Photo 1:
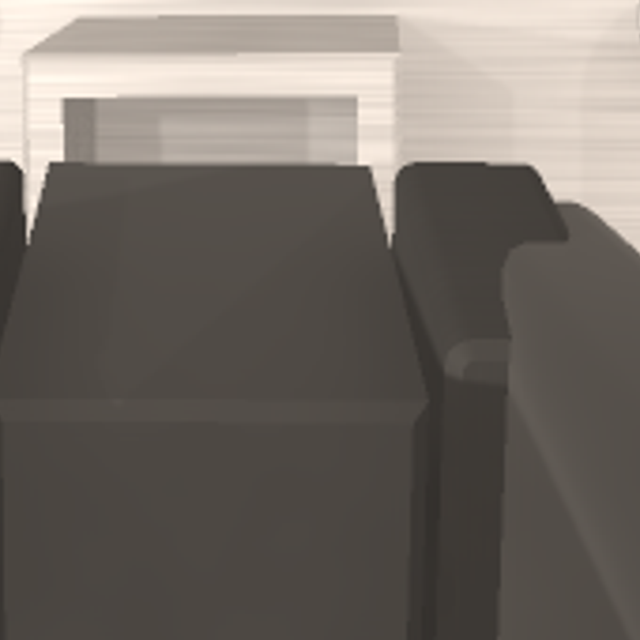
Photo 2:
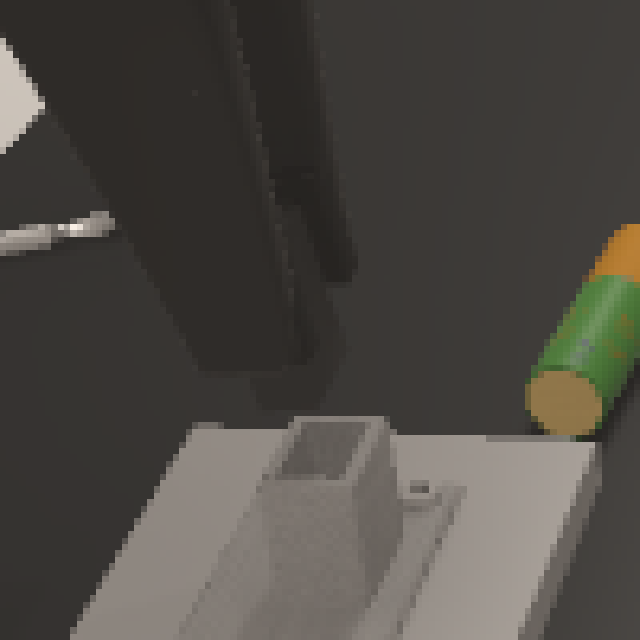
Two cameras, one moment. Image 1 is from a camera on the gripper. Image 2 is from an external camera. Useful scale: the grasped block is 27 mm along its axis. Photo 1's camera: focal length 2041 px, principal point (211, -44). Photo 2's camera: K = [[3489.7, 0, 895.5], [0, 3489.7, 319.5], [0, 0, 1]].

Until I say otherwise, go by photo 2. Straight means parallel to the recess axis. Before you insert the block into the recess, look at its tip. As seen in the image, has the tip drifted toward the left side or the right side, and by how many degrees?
The right side, 9 degrees
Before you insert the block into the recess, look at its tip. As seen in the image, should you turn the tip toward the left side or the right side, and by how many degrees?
The left side, 9 degrees
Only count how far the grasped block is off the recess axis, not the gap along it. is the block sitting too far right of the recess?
no
